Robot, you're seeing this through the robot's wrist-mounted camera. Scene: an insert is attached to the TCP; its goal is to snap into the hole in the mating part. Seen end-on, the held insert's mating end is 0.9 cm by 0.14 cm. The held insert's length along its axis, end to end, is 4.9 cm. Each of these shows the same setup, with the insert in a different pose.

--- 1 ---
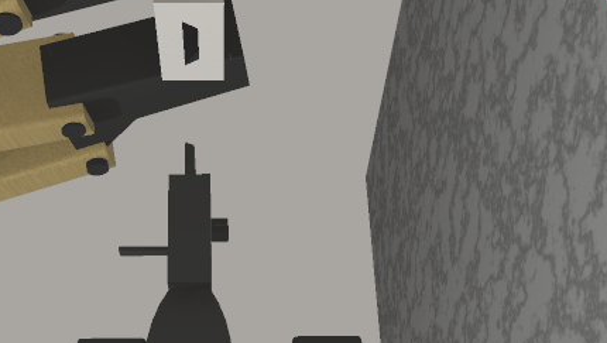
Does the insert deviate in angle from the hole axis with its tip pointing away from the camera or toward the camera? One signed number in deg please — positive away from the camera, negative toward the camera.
0

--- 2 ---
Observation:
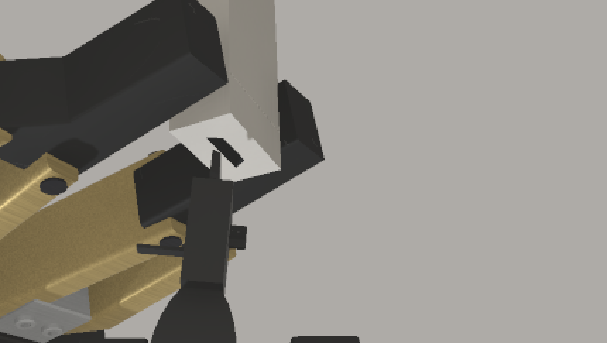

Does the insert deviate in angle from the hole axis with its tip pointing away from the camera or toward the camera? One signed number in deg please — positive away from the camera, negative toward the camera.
4

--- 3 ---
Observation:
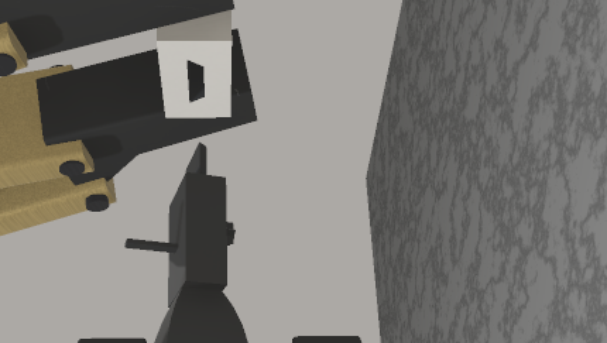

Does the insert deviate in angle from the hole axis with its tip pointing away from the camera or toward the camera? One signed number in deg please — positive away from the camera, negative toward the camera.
0

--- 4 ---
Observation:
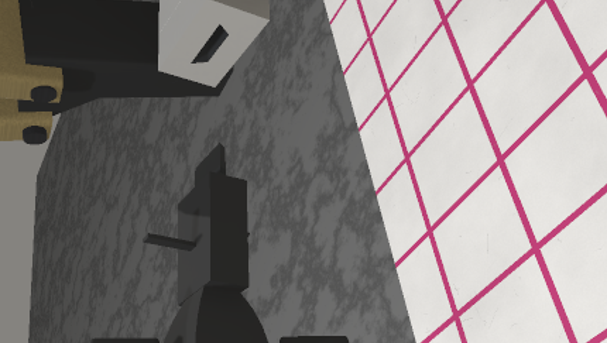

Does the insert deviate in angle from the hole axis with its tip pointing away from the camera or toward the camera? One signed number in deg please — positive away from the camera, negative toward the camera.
0

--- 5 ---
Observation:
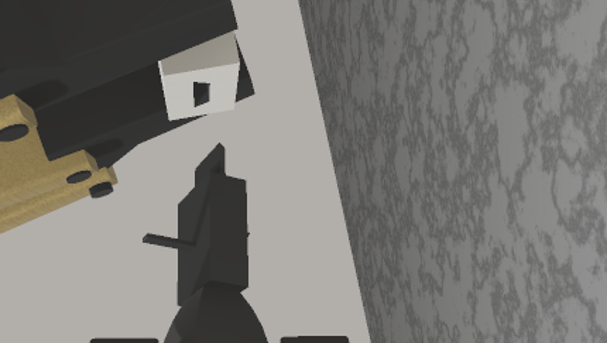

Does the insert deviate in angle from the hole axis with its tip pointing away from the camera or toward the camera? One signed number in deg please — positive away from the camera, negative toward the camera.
16

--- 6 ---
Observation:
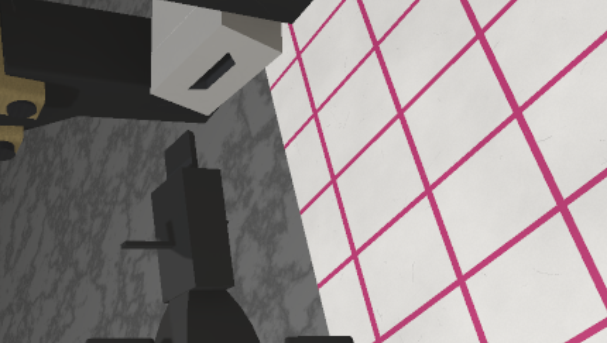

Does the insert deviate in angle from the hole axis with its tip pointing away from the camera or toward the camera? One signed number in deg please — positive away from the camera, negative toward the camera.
-10

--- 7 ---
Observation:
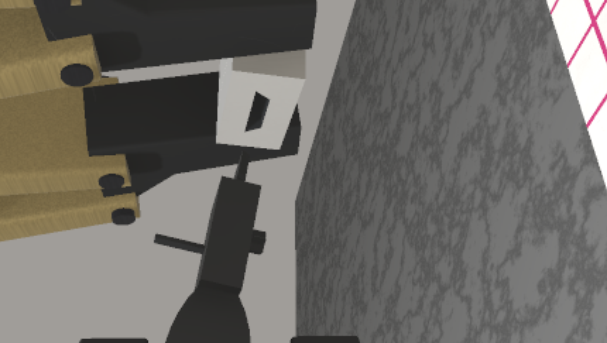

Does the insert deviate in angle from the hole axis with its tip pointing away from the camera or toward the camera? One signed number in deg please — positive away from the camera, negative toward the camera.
2
